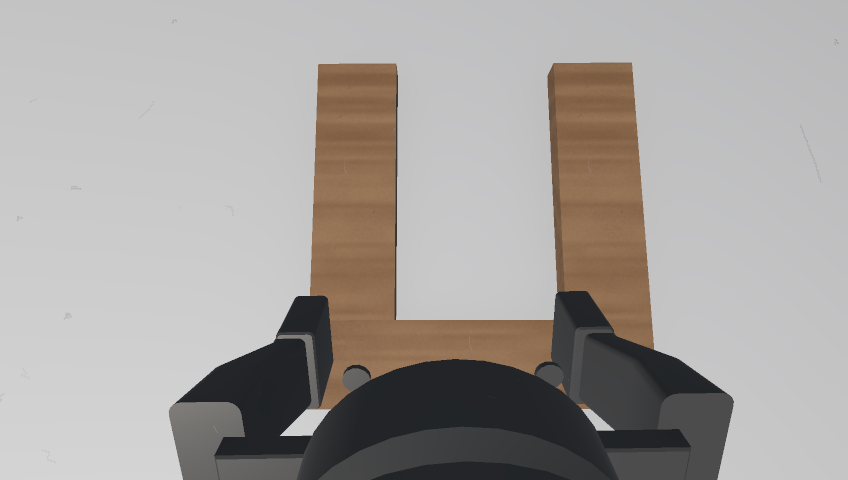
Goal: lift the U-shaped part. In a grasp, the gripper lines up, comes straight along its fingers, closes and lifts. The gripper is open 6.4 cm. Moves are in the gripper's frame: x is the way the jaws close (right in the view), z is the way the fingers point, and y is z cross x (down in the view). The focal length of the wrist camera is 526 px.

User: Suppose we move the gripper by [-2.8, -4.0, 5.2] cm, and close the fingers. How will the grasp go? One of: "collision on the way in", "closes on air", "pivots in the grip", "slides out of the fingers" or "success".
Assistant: success

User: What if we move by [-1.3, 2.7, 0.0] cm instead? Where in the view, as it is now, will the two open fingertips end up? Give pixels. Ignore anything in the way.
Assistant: [296, 409] and [505, 405]
